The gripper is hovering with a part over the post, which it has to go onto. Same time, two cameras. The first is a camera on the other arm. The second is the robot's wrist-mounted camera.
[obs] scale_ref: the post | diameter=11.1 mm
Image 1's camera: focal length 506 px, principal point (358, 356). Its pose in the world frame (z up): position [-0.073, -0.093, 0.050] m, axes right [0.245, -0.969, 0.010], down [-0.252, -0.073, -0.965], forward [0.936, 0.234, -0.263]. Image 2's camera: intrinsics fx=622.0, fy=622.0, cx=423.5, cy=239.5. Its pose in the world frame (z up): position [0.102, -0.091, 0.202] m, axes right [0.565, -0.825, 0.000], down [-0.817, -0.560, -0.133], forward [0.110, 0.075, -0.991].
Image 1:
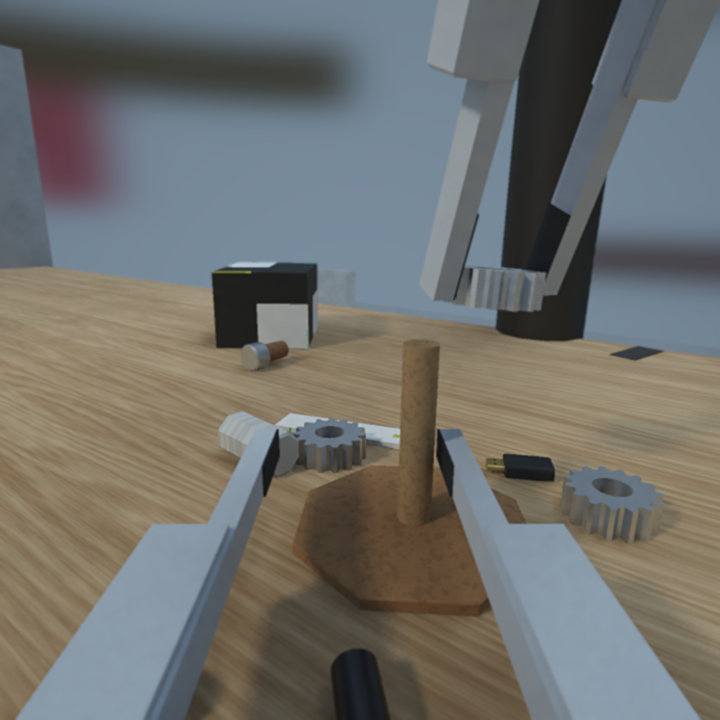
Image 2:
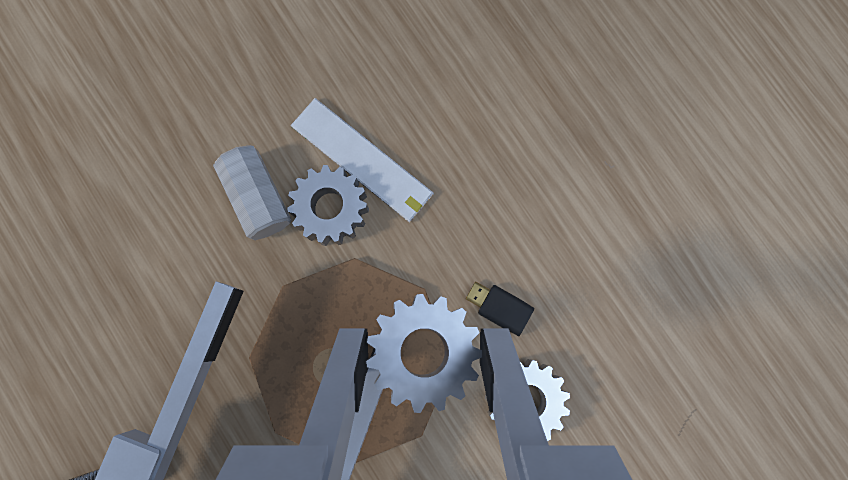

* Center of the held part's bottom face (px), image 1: (490, 304)
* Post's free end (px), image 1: (421, 343)
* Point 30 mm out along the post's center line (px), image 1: (425, 241)
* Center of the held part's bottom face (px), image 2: (422, 351)
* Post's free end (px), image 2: (331, 367)
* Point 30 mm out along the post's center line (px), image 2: (313, 375)
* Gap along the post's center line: 9.9 mm
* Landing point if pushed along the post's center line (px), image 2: (422, 349)
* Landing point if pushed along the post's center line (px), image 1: (487, 334)
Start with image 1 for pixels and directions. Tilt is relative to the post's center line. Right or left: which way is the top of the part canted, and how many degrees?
Right, 3.0 degrees
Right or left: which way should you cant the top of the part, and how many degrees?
Left, 3.0 degrees
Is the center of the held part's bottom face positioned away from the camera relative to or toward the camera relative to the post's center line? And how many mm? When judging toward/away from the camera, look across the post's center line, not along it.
Away, 18.5 mm
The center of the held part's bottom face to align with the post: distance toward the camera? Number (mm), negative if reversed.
+18.5
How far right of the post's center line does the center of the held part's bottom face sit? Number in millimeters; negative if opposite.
+20.3
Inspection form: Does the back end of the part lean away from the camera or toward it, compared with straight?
The back end leans 2.6° away from the camera.
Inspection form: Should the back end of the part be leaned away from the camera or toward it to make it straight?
The back end should be leaned 2.6° toward the camera.
